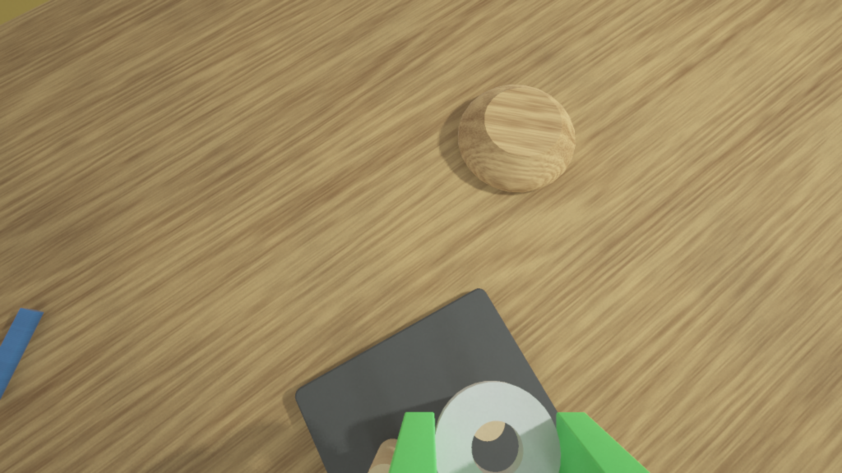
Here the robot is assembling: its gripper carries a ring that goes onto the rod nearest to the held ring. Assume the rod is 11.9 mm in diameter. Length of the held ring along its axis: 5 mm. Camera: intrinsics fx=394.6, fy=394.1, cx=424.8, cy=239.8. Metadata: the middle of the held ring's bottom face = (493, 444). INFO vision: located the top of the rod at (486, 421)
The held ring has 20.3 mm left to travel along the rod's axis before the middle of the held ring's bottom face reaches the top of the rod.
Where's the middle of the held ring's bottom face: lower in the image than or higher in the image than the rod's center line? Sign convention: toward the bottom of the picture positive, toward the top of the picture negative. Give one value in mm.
+3
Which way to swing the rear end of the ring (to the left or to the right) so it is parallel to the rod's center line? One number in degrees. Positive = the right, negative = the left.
0
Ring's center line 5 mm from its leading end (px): (497, 448)
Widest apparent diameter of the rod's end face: 40 px
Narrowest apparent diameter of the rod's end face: 36 px
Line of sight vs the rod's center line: 12°
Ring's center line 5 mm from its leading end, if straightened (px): (497, 448)
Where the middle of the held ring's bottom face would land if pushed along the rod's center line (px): (482, 430)
